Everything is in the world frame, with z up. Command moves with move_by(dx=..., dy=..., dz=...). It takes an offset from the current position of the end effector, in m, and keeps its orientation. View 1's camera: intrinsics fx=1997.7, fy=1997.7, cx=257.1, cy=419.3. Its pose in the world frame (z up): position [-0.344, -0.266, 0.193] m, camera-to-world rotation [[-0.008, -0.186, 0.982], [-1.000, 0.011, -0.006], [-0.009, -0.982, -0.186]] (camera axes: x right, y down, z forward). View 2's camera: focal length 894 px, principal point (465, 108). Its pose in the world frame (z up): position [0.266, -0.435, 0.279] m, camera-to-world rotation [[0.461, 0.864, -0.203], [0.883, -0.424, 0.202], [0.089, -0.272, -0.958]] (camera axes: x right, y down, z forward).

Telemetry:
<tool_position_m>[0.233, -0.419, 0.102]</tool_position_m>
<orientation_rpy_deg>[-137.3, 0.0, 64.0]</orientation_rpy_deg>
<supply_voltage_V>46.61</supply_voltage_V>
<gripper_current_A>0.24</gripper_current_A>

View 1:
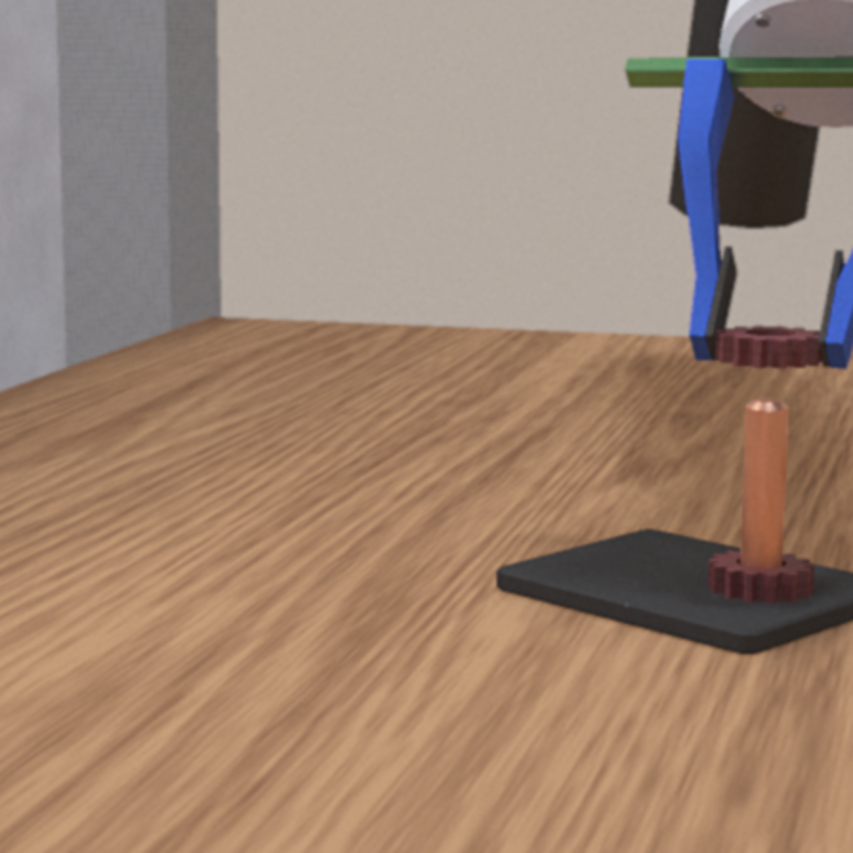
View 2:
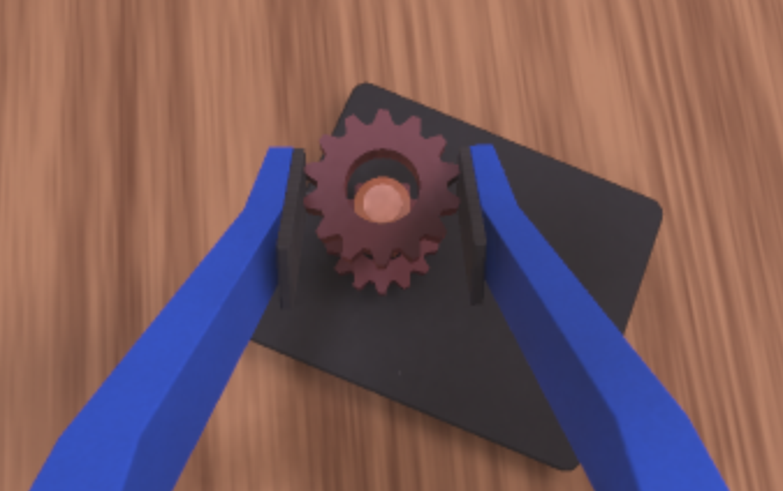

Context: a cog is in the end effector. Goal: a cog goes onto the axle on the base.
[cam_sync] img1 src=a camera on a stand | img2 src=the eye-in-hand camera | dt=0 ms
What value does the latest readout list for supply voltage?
46.61 V

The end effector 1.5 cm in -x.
move_by(dx=-0.015, dy=0.000, dz=0.000)
